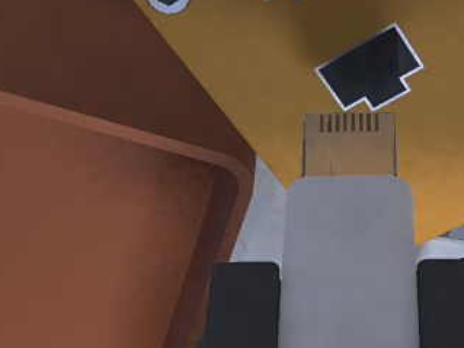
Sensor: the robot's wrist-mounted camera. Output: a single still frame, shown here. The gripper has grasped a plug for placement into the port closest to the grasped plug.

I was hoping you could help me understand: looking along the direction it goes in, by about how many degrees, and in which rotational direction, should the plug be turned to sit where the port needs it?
31° counterclockwise
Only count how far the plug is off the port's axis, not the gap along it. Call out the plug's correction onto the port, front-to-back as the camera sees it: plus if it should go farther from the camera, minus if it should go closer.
-2.5 mm
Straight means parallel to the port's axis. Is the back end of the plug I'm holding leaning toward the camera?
No.
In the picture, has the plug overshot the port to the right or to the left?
It has overshot to the left.
